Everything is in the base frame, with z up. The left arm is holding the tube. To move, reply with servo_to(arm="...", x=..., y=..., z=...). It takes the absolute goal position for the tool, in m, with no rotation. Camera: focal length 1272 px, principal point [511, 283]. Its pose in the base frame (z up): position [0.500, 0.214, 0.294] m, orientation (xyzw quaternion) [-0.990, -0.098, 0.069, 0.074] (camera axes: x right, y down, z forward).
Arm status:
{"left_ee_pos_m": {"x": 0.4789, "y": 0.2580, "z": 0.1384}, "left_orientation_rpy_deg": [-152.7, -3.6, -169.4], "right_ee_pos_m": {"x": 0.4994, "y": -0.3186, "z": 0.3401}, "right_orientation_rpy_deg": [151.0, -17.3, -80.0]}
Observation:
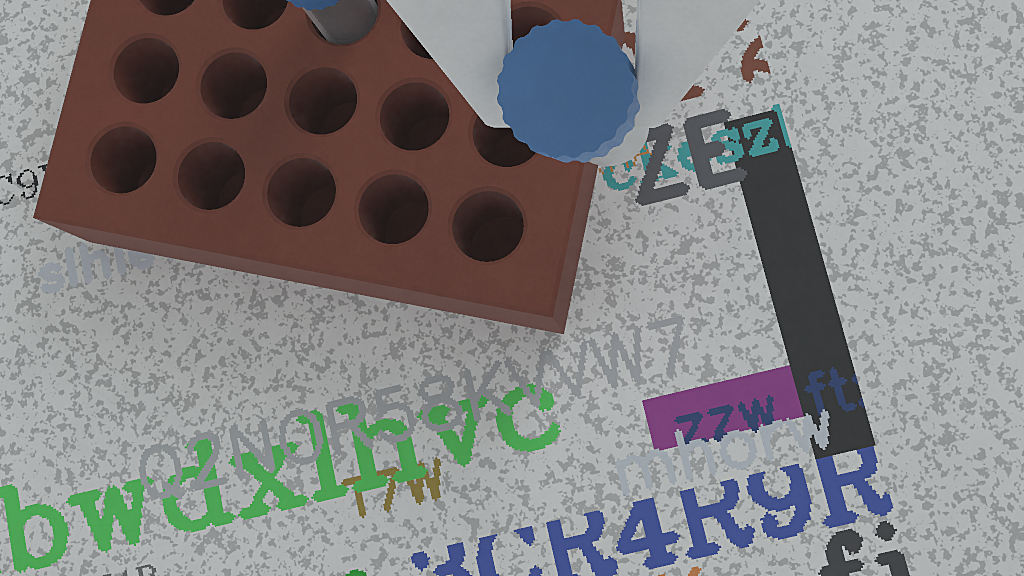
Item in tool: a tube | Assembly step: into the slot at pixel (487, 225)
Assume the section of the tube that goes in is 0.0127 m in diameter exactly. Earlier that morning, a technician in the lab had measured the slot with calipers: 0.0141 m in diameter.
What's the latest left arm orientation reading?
[-152.7, -3.6, -169.4]
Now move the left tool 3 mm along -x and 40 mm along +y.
servo_to(arm="left", x=0.4759, y=0.2980, z=0.1384)
